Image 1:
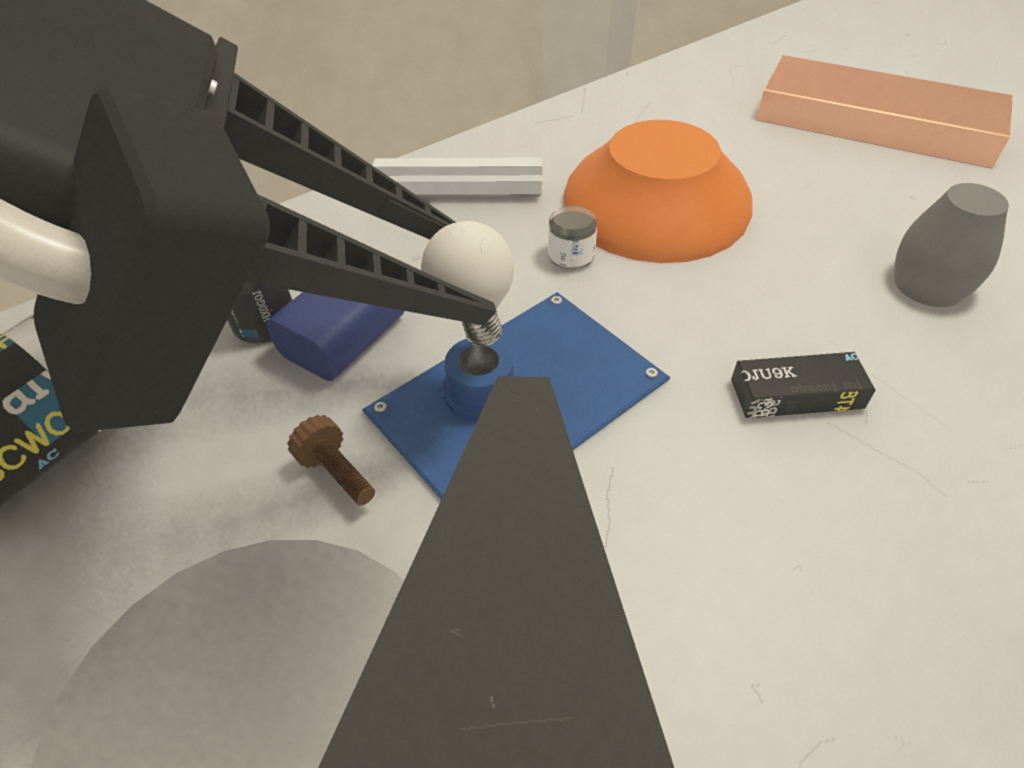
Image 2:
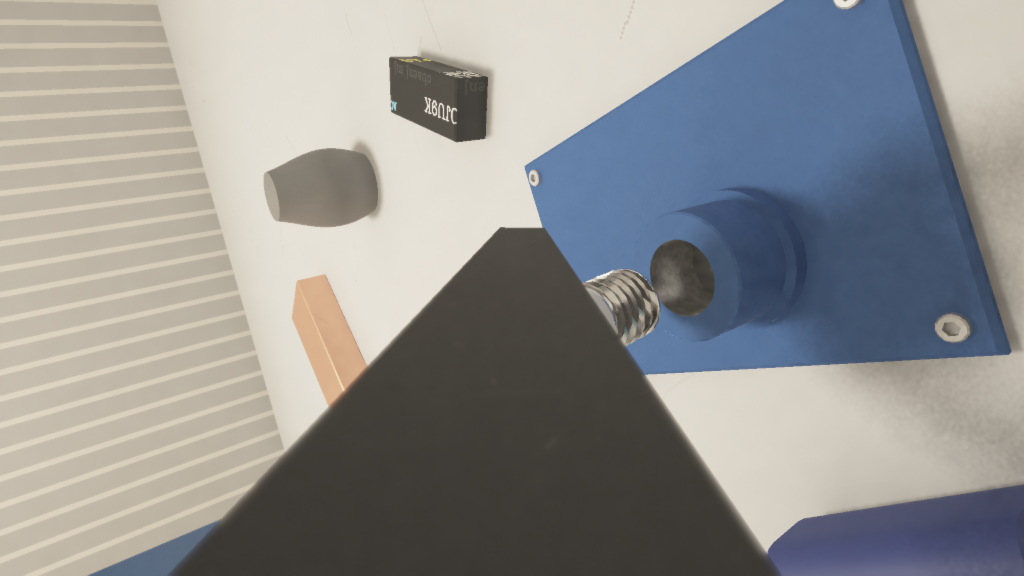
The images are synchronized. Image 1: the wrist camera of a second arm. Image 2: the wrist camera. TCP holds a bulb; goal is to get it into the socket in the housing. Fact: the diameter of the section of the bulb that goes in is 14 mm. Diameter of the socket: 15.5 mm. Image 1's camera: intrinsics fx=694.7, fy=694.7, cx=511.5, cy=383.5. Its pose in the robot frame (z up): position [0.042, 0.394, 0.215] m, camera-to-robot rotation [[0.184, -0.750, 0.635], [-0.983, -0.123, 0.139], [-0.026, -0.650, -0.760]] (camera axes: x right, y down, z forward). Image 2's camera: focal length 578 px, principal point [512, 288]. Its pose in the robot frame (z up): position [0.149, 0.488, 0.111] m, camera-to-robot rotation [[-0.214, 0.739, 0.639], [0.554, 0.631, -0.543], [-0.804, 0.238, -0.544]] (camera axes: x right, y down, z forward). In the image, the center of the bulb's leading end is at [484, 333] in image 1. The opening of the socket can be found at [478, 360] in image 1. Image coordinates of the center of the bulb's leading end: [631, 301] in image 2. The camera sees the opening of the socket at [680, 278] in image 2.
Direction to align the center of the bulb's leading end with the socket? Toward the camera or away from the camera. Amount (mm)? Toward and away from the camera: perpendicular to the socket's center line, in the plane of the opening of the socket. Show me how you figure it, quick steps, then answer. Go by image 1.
Image 1: leading end at [484, 333], socket at [478, 360]
Image 2: leading end at [631, 301], socket at [680, 278]
Let g be the gap along the axis, d the offset away from image 1's camera, and s the offset to the right in image 1
s ≈ 2.9 mm
In image 1 it looks 9.5 mm out along the axis: 0.68 g + 0.74 d - 0.01 s = 9.5
In image 2 it looks 1.1 mm across the axis (down is positive): 0.77 d - 0.64 s = 1.1
Solving: g = 9.8 mm, d = 3.8 mm
Answer: Toward, 3.8 mm
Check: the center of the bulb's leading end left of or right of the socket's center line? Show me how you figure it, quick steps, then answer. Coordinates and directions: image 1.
Leading end at [484, 333], socket at [478, 360]
Gap along the axis ≈ 10.0 mm
Pushed straight in, it lands at [485, 352]
Its miss has a component of 7.6 px right
Scale that way ≈ 2.64 px/mm
Offset = 7.6 / 2.64 = 2.9 mm
Answer: Right
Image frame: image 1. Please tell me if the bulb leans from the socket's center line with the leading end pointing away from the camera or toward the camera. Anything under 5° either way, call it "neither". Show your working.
If it were straight, the bulb would be seen about 45° from end-on
It's seen about 44° from end-on
Its tail end leans 45 - 44 = 1° toward the camera, so its leading end points away from the camera
Answer: neither
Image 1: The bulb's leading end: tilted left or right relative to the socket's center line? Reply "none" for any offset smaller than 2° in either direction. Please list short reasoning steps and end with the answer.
Leading end at [484, 333]
30 mm back along its center line: [468, 273]
If it were straight, that would be at [479, 271]
The difference has a component of 10.3 px left
At about 2.97 px/mm, that's 10.3 / 2.97 = 3.5 mm
Its tail end leans asin(3.5 / 30) = 7° that way, so its leading end points right
Answer: Right
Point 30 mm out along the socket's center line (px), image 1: [473, 301]
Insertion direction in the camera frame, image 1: [0.03, 0.65, 0.76]
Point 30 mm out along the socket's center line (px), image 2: [565, 319]
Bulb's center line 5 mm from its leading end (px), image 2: [615, 309]
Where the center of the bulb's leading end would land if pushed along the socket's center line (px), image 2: [665, 289]
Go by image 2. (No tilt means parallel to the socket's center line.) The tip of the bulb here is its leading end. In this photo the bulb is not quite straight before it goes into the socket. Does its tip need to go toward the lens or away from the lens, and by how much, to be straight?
Toward the lens, 6°
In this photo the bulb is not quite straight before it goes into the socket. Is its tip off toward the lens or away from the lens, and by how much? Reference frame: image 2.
Away from the lens, 6°
